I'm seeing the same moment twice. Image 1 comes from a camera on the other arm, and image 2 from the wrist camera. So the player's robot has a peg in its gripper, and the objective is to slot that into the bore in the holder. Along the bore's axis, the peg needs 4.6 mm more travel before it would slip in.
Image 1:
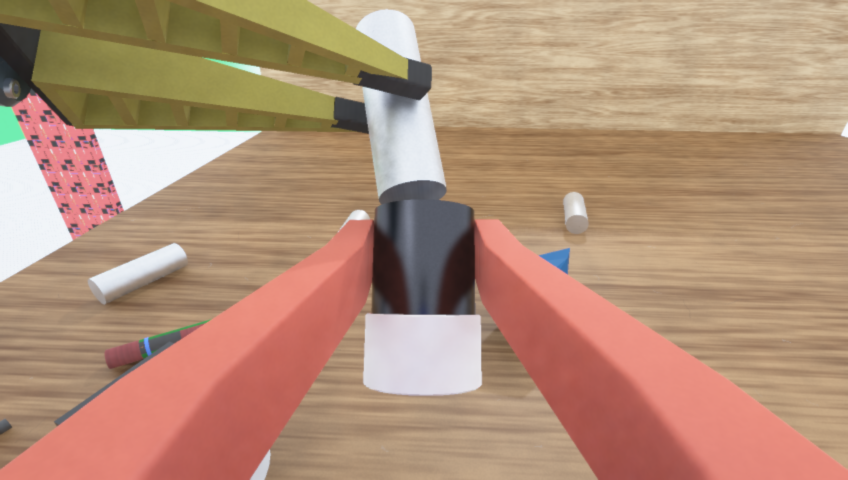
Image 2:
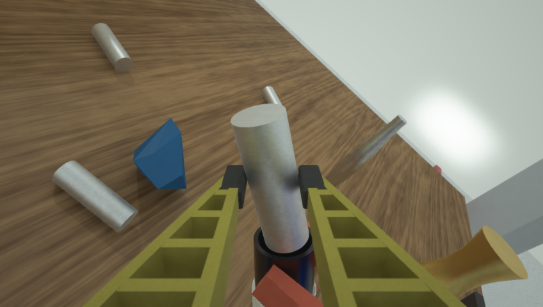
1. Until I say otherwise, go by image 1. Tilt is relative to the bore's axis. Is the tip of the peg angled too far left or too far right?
Too far right
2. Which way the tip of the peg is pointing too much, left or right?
It points too much to the right.
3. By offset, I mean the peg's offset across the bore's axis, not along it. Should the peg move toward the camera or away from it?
away
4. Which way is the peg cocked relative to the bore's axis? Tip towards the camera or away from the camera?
Towards
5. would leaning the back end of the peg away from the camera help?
no
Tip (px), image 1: (412, 195)
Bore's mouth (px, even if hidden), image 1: (424, 212)
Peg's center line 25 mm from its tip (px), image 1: (400, 125)
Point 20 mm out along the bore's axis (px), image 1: (425, 150)
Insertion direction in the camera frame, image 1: [-0.01, 0.99, -0.16]
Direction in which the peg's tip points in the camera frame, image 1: [0.17, 0.94, -0.29]
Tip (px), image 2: (286, 235)
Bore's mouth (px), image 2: (285, 237)
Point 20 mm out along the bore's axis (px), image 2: (285, 202)
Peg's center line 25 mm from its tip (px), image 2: (276, 193)
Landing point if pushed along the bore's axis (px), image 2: (286, 243)
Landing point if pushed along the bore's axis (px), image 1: (412, 210)
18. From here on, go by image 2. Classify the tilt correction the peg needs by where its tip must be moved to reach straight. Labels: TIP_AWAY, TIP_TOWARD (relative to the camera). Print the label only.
TIP_TOWARD
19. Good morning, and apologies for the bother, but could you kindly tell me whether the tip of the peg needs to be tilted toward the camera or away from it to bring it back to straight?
Toward
